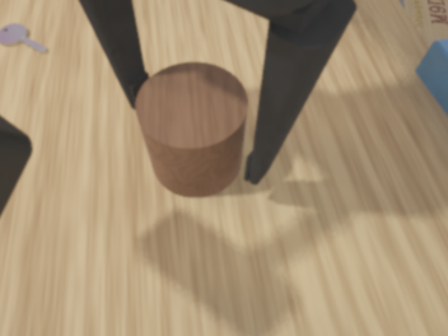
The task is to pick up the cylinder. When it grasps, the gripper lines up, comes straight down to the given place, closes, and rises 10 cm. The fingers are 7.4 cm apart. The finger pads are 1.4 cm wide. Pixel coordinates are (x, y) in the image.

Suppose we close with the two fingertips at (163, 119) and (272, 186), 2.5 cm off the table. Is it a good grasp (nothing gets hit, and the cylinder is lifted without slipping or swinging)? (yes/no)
no
